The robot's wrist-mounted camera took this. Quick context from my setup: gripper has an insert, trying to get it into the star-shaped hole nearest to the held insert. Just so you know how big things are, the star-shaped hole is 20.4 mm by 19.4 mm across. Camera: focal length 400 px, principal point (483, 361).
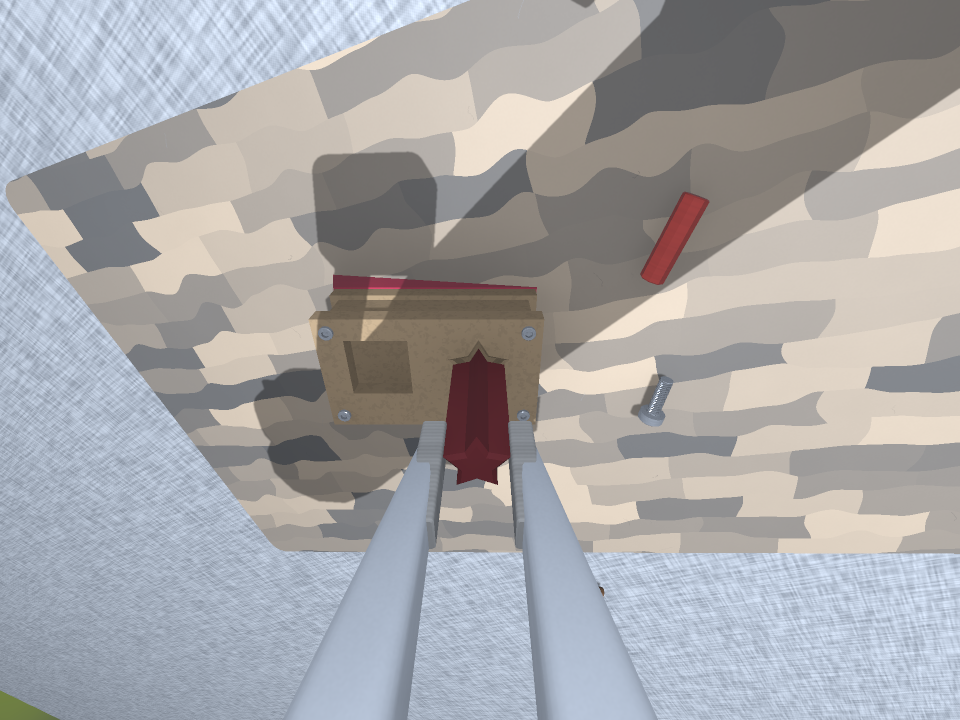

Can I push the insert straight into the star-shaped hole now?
Yes. It's lined up and straight, so guide it straight in.

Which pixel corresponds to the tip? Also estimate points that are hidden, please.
(478, 370)

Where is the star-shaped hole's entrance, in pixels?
(478, 368)

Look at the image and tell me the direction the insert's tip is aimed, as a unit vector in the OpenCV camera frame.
[0.00, -0.52, 0.85]

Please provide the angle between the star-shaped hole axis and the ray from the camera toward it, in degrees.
32.2

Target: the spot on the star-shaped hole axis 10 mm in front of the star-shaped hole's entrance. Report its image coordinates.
(478, 382)

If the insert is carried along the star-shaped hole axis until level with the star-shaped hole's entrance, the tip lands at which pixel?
(478, 368)

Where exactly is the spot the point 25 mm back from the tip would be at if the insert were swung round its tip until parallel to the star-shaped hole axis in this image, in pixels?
(477, 409)

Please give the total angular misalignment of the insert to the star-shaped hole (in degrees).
0.0
